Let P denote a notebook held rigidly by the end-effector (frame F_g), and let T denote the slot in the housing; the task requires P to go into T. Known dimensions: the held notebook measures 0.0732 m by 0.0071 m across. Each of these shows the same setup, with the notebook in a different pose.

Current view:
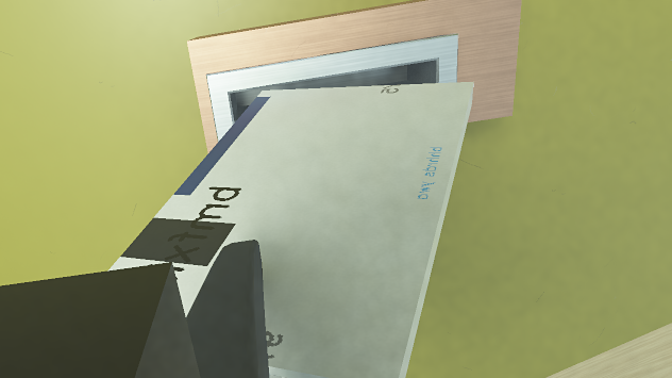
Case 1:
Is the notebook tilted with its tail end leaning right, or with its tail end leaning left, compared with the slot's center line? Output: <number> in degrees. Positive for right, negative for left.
-22
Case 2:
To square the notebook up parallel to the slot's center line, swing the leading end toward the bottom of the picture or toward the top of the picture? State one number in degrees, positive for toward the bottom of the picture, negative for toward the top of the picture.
17
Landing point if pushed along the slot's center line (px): (353, 89)
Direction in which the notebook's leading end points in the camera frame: [0.37, -0.67, 0.64]
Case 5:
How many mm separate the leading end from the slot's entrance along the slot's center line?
Hard to tell from nearly end-on: probably 13 to 35 mm. A side view would settle it.

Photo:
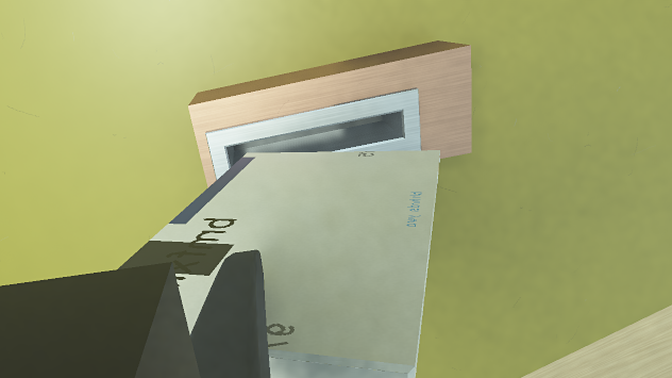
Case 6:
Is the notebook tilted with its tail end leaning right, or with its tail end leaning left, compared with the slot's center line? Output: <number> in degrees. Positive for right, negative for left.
-19
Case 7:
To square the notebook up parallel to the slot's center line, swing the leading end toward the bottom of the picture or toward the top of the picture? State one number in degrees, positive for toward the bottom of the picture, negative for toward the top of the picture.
4
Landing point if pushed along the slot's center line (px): (327, 140)
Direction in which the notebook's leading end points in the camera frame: [0.32, -0.51, 0.80]
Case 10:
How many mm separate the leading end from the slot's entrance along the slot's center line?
Hard to tell from nearly end-on: probably 31 to 56 mm. A side view would settle it.

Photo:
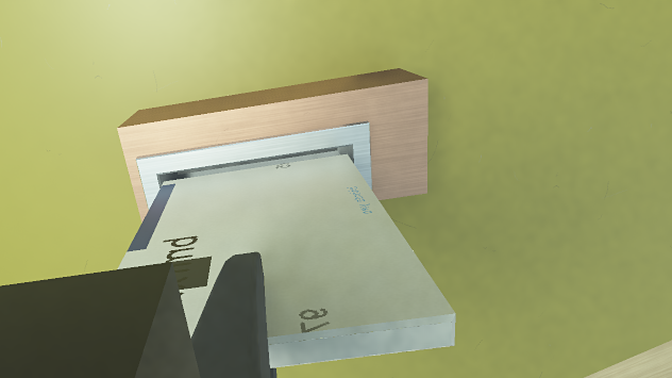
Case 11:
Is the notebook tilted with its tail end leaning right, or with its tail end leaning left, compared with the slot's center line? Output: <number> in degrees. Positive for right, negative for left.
0
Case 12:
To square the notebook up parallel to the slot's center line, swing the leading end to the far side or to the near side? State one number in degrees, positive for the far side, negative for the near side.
0
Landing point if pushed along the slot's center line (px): (255, 174)
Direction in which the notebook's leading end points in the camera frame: [0.00, -0.47, 0.88]
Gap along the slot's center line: 1.6 mm

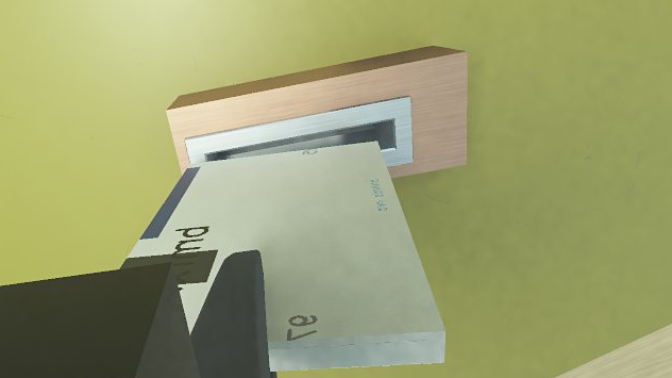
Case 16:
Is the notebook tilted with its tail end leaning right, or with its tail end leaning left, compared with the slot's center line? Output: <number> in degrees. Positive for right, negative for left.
-6
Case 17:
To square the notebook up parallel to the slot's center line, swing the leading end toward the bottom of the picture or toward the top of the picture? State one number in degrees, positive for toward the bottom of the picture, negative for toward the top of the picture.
3
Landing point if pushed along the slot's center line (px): (280, 152)
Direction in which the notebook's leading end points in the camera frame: [0.11, -0.52, 0.85]
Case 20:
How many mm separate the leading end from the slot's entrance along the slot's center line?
Hard to tell from nearly end-on: probably 11 to 34 mm. A side view would settle it.

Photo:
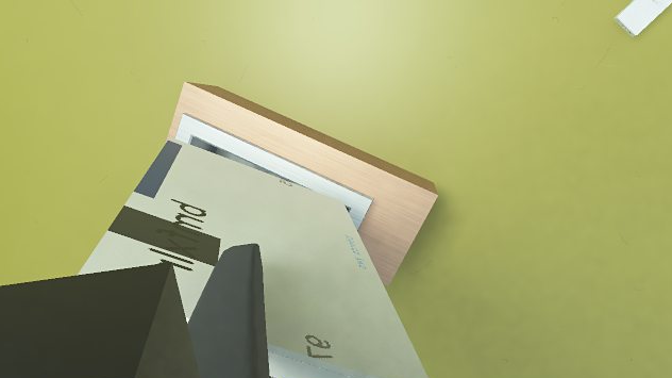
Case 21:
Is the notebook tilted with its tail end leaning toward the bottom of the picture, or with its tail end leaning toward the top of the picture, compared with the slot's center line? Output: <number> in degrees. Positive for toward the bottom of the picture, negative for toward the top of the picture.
15
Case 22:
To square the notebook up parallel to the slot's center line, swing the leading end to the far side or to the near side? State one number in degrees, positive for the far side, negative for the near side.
-11
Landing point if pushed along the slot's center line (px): (269, 171)
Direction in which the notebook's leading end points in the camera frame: [0.00, -0.47, 0.88]
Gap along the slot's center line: 23.2 mm

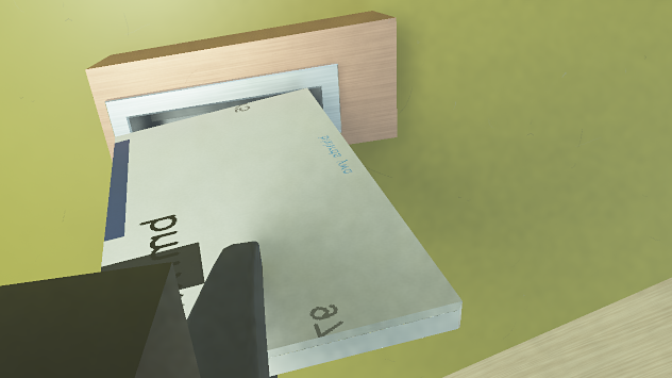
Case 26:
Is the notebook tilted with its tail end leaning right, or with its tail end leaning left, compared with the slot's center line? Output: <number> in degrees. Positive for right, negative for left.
9
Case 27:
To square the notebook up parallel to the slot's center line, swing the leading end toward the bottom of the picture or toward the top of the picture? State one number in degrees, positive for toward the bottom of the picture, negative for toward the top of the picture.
8
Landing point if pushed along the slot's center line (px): (215, 111)
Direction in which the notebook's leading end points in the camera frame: [-0.16, -0.63, 0.76]
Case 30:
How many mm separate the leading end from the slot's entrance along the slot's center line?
Hard to tell from nearly end-on: probably 12 to 36 mm. A side view would settle it.

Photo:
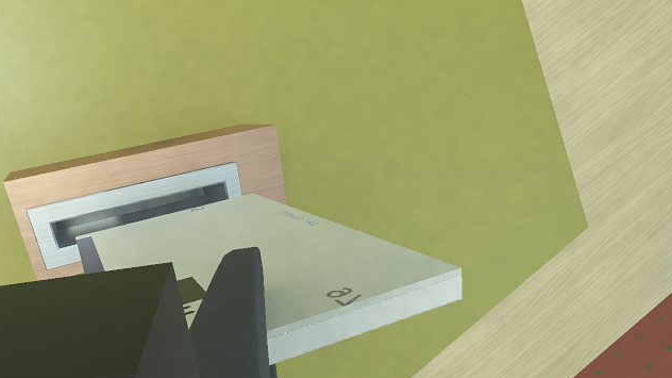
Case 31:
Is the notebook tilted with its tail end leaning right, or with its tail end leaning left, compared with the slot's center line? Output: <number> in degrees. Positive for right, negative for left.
0
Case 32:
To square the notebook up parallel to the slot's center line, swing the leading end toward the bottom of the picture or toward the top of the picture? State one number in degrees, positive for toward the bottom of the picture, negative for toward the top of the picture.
0
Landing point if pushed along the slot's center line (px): (157, 212)
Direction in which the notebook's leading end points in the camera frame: [-0.35, -0.30, 0.89]
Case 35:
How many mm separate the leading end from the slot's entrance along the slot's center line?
Hard to tell from nearly end-on: probably 21 to 46 mm. A side view would settle it.

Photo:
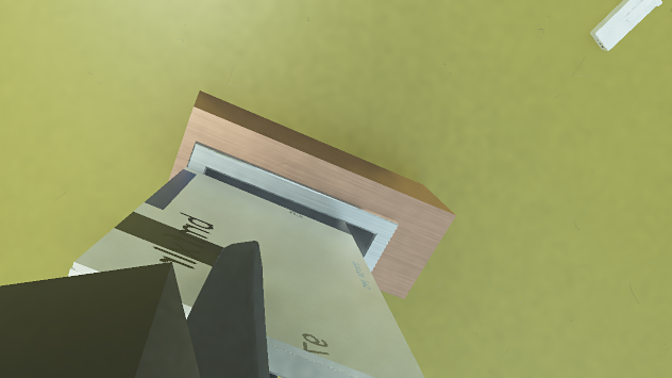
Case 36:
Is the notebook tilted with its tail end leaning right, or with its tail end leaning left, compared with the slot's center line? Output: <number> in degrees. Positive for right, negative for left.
-3
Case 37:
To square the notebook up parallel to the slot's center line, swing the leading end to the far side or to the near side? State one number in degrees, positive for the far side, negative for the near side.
-8
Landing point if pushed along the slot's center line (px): (266, 205)
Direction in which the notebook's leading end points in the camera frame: [0.04, -0.37, 0.93]
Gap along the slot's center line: 4.8 mm
